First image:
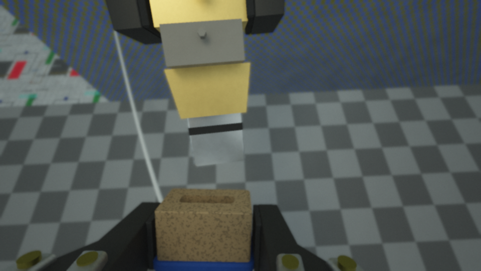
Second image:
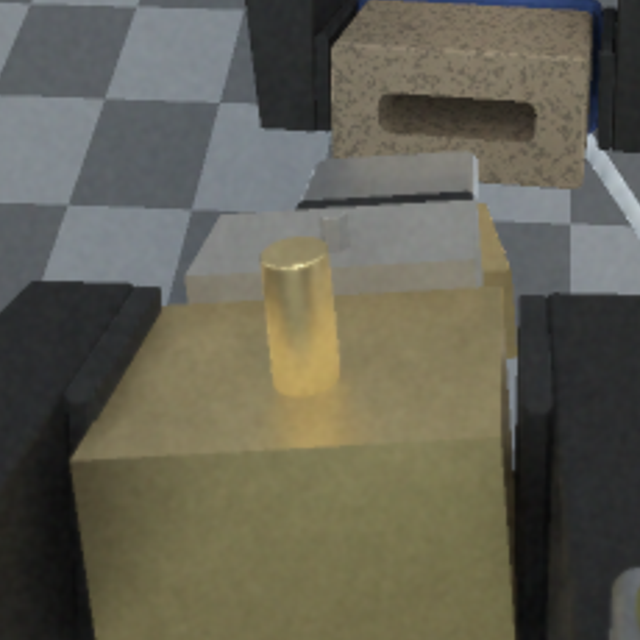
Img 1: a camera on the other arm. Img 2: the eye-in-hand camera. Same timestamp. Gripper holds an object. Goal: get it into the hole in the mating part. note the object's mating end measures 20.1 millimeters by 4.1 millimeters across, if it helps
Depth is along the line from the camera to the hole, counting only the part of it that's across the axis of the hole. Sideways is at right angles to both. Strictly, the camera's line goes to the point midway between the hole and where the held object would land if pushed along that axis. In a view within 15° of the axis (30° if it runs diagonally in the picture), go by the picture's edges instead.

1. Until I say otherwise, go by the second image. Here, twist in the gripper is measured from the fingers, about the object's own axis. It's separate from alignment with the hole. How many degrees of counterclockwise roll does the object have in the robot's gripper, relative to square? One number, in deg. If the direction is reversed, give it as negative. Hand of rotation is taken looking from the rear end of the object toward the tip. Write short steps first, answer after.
Across its tip, its midline runs from [320, 174] to [473, 165]
Square in the fingers, that would run from [320, 168] to [473, 171]
So it's rolled about 5° counterclockwise
=> 5

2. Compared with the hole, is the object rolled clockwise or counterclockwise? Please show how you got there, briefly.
Across its tip, its midline runs from [320, 174] to [473, 165]
Matched to the hole, that would run from [320, 168] to [473, 171]
So it's rolled about 5° counterclockwise
=> counterclockwise

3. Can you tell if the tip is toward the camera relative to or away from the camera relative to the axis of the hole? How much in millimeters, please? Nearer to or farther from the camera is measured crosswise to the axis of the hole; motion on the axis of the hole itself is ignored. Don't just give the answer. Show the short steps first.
The second image: tip at [397, 170], hole at [456, 117]
The first image: tip at [220, 161], hole at [207, 199]
Let g be the gap along the axis, d the offset away from the second image's camera, and s the offset to the right in the second image
s ≈ -4.6 mm
In the second image it looks 8.6 mm out along the axis: 0.43 g + 0.9 d + 0.03 s = 8.6
In the first image it looks 13.9 mm out along the axis: 0.89 g + 0.4 d + 0.23 s = 13.9
Solving: g = 15.8 mm, d = 2.1 mm
=> 2.1 mm away

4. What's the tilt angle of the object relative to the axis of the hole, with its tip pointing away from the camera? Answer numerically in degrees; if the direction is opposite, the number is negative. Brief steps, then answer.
Tip at [397, 170]
50 mm back along its center line: [335, 420]
If it were straight, that would be at [266, 456]
The difference has a component of 56.1 px toward the camera
At about 10.43 px/mm, that's 56.1 / 10.43 = 5.4 mm
Its rear end leans asin(5.4 / 50) = 6° that way, so its tip points away from the camera
=> 6
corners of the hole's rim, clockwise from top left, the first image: [182, 195], [234, 196], [234, 203], [178, 202]
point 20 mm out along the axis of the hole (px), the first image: [207, 151]
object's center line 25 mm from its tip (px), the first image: [212, 98]
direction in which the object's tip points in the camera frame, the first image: [0.09, 0.97, 0.24]
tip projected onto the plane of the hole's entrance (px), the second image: [421, 117]
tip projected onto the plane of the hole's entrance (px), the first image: [219, 199]

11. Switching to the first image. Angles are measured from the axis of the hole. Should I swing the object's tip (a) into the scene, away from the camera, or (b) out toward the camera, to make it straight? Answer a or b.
b

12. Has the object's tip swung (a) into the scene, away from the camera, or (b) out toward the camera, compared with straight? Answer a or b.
a
